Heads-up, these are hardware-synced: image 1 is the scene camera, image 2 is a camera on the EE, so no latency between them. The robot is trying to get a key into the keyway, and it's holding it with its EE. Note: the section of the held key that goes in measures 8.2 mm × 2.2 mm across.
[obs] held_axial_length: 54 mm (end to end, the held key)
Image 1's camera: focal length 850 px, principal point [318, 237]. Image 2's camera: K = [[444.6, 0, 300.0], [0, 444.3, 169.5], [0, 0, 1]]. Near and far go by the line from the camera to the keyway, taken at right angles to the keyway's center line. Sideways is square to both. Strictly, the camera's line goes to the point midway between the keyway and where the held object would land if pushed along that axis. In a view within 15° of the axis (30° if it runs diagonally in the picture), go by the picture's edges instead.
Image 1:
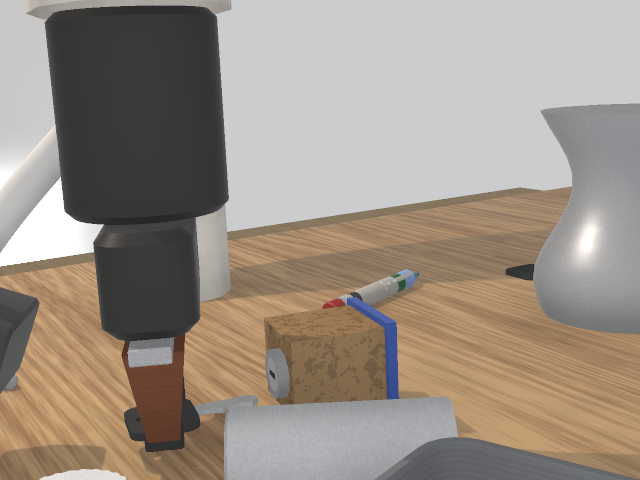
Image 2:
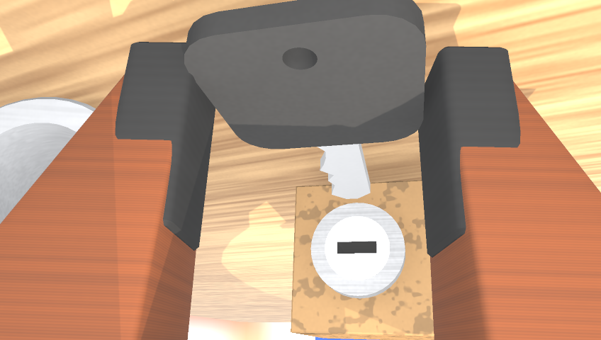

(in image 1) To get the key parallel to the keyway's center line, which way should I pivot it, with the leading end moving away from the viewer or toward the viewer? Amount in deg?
1 degree away
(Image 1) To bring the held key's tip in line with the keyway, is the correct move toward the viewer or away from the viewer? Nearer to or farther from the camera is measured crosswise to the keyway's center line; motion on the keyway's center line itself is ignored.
toward
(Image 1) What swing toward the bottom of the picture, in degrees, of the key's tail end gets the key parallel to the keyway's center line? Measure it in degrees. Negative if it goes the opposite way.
-1
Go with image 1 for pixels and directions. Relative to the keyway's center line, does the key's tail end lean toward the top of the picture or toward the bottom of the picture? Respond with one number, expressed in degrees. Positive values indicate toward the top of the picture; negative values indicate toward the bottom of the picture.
-1
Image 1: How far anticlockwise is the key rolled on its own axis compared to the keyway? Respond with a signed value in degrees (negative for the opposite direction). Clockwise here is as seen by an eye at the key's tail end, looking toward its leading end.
0
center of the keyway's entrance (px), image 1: [272, 374]
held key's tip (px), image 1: [257, 399]
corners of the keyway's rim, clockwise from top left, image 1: [269, 368], [275, 374], [275, 380], [269, 373]
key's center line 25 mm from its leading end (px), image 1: [198, 411]
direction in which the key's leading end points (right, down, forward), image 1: [0.94, -0.14, 0.32]
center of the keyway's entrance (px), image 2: [356, 247]
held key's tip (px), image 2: [352, 193]
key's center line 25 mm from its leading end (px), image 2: [332, 139]
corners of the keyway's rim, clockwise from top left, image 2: [337, 242], [376, 241], [376, 253], [337, 253]
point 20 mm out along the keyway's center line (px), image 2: [344, 223]
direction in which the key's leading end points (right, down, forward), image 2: [0.23, 0.40, 0.89]
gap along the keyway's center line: 7 mm
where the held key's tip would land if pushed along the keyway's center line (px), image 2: [355, 204]
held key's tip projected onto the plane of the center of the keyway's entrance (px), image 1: [273, 396]
